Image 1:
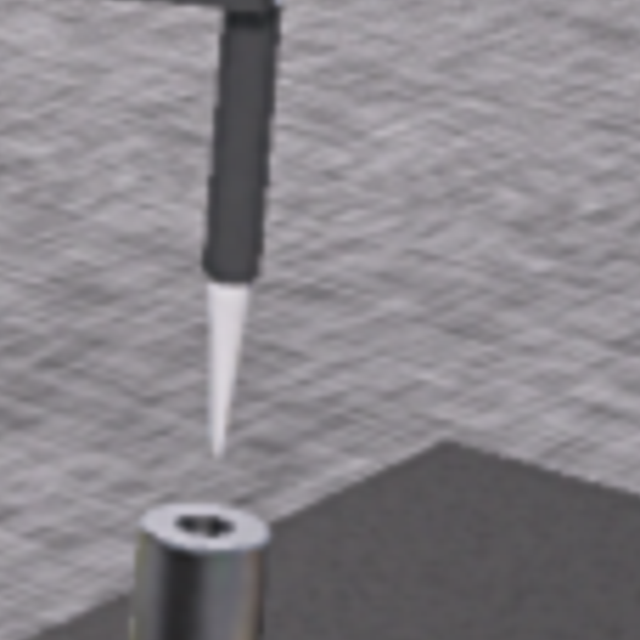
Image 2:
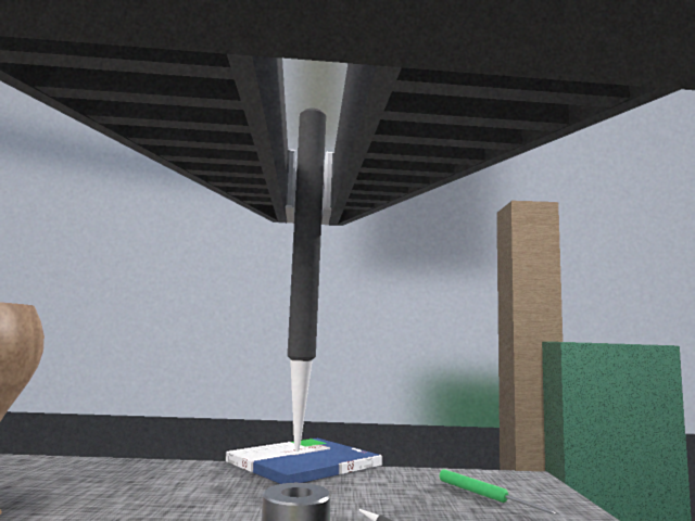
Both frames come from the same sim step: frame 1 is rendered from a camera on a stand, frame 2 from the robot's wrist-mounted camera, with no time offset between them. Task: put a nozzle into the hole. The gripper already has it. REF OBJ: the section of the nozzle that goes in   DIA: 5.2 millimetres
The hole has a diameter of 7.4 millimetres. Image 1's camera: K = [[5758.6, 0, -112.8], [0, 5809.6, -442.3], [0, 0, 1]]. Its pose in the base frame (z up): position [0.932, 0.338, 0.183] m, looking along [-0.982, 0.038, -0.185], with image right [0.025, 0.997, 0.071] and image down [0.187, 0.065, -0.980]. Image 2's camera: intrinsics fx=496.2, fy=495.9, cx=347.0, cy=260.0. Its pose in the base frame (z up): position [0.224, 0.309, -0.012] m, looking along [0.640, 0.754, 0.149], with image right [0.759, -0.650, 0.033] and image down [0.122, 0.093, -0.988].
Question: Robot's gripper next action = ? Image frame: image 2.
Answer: It's lined up and straight, so push it straight in.
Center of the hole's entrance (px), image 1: (204, 525)
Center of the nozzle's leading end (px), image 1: (216, 453)
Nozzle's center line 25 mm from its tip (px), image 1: (233, 245)
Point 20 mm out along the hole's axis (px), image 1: (218, 360)
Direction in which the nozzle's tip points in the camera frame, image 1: [-0.07, 0.98, 0.18]
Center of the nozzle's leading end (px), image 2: (297, 451)
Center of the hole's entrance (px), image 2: (297, 492)
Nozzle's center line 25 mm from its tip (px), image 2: (302, 342)
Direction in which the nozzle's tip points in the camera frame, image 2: [-0.03, 0.99, -0.15]
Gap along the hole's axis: 0.88 cm
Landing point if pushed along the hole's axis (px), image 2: (295, 491)
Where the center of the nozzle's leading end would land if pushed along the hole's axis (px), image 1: (210, 525)
